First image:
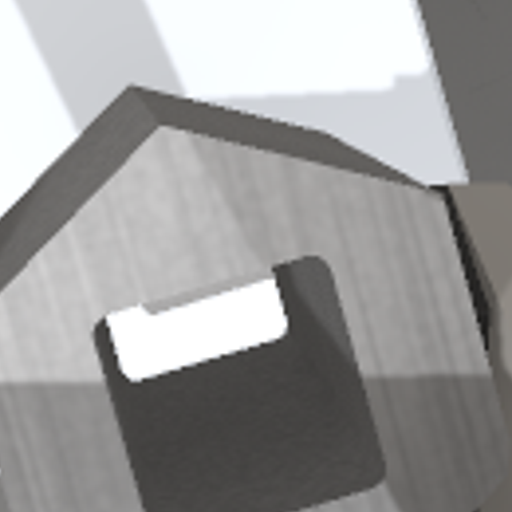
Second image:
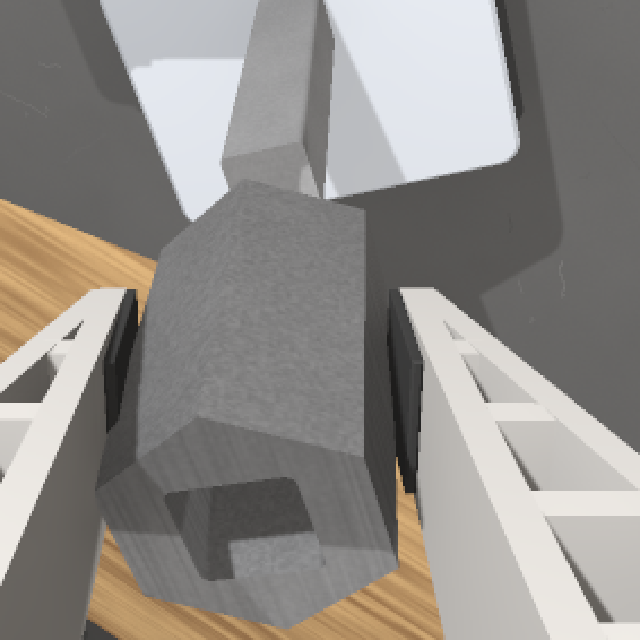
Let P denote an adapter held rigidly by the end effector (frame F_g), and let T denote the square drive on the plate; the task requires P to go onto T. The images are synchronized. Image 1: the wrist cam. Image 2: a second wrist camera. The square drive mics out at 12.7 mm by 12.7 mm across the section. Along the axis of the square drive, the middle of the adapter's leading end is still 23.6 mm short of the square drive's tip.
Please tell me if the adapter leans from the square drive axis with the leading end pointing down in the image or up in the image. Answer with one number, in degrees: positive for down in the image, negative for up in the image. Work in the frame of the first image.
0

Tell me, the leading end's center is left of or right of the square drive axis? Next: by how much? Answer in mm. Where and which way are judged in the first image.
2.4 mm left

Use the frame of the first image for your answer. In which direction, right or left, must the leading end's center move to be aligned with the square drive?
Right

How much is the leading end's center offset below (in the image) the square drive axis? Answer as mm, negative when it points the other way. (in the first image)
0.6

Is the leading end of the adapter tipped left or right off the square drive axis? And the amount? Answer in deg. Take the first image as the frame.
0 deg

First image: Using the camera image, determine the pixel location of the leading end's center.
[184, 277]

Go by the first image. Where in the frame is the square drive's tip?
[193, 229]

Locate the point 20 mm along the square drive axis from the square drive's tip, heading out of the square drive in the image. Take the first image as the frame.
[212, 262]

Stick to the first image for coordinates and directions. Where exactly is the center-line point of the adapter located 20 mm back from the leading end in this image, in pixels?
[206, 326]

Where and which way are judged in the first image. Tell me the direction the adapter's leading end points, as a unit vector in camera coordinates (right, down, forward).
[-0.07, -0.08, 0.99]

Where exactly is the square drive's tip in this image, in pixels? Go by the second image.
[272, 187]

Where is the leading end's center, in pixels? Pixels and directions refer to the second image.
[277, 277]

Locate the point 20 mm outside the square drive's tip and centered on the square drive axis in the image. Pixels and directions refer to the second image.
[260, 264]

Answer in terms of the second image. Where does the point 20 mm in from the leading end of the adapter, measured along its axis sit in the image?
[264, 380]

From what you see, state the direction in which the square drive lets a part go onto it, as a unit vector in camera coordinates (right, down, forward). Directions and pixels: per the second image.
[0.10, -0.57, 0.81]

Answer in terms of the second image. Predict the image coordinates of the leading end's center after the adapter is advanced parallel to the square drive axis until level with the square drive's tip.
[288, 184]

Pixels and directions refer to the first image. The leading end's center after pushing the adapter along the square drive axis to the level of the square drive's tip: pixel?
[166, 235]
